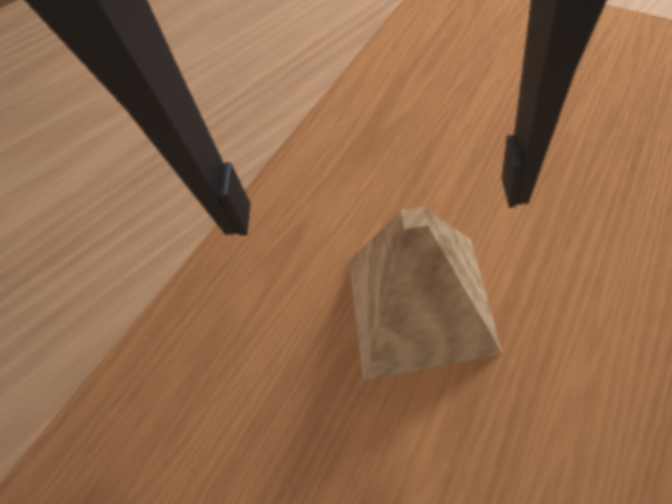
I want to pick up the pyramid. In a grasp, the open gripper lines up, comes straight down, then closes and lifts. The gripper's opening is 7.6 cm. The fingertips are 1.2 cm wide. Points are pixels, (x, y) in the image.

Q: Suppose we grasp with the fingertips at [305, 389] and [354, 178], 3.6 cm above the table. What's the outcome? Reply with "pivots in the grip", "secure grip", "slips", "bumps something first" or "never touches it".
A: never touches it
